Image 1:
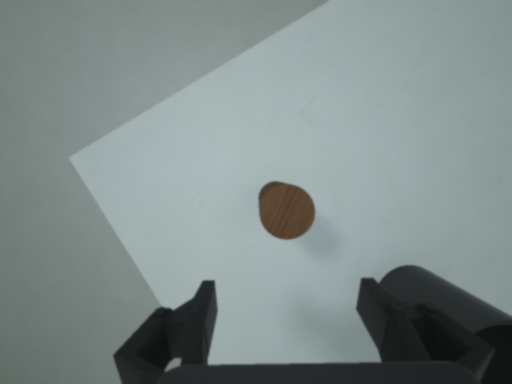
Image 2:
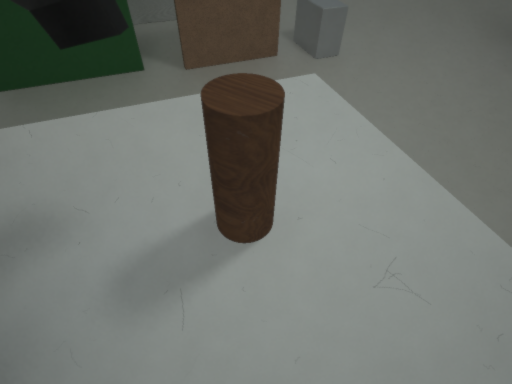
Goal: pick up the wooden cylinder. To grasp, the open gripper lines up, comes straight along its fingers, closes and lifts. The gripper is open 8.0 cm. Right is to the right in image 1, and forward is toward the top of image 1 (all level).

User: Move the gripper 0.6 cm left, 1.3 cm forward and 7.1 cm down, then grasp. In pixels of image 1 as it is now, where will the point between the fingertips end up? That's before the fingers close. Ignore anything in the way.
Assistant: [269, 237]

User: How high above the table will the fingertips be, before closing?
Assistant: 6.3 cm

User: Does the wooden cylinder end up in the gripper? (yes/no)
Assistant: no

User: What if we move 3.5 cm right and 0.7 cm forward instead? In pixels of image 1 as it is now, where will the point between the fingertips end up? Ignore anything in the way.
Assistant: [348, 283]

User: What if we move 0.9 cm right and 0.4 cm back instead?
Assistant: [303, 301]
